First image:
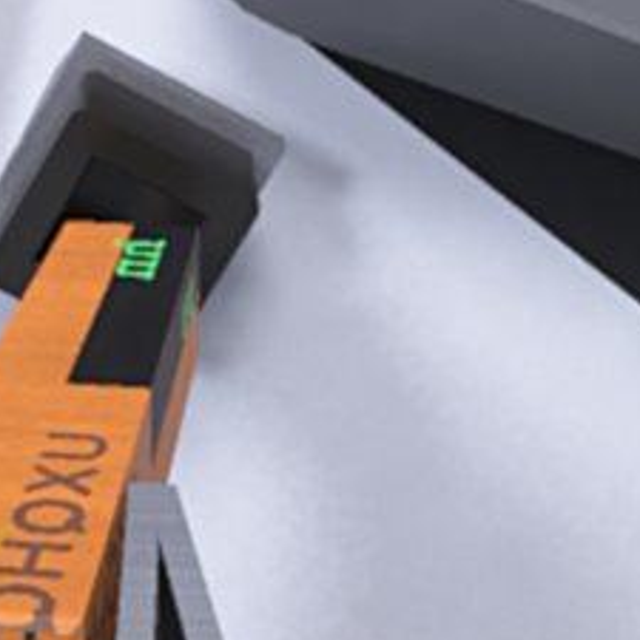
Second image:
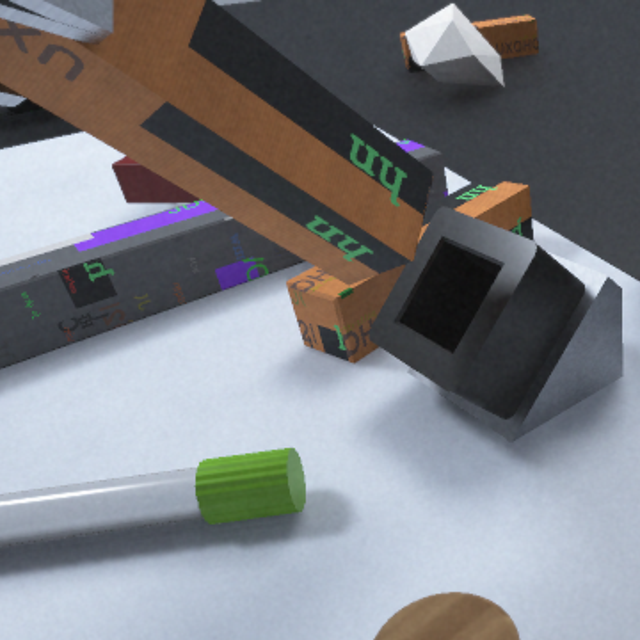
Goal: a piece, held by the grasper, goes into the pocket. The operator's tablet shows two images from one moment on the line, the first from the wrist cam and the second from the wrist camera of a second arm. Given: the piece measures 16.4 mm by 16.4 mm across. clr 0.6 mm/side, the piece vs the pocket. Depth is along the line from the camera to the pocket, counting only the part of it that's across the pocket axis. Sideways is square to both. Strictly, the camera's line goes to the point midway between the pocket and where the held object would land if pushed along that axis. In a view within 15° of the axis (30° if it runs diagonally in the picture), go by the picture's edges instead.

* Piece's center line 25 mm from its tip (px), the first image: [94, 387]

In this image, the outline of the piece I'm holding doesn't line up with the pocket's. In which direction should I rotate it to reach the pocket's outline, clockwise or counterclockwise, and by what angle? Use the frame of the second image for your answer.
Clockwise, 29°.

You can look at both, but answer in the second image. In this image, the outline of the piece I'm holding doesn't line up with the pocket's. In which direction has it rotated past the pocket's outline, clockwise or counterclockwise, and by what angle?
Counterclockwise, 29°.
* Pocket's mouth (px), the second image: [446, 294]
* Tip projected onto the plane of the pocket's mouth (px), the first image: [140, 223]
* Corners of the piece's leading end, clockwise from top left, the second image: [375, 207], [432, 180], [413, 260], [355, 282]
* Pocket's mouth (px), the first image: [120, 241]
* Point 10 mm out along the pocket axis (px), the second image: [408, 269]

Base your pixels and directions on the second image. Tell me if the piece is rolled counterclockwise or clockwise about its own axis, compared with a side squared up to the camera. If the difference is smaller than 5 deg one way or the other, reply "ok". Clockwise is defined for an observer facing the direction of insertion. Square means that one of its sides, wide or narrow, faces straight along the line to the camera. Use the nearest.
Counterclockwise
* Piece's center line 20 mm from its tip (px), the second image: [288, 162]
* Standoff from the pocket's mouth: 17 mm

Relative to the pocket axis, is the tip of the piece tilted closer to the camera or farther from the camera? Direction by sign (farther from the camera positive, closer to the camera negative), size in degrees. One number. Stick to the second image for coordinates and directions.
-7
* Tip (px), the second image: [393, 232]
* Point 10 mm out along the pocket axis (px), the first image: [115, 276]
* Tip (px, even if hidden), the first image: [133, 285]
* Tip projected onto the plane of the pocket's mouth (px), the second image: [460, 278]

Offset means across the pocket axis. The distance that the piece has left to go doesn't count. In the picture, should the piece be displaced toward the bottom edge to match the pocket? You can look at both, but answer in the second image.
Yes
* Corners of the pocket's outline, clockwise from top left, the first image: [94, 160], [206, 218], [145, 320], [34, 263]
